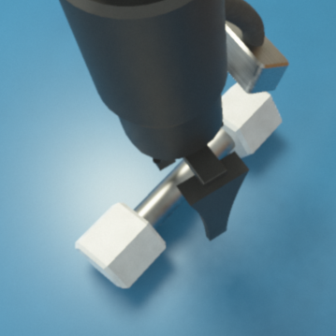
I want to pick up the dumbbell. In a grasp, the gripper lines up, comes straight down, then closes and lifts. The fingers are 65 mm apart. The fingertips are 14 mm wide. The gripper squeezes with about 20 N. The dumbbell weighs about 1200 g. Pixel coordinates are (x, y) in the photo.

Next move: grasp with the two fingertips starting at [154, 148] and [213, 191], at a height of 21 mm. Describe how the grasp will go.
It's held firmly, and lifts cleanly.
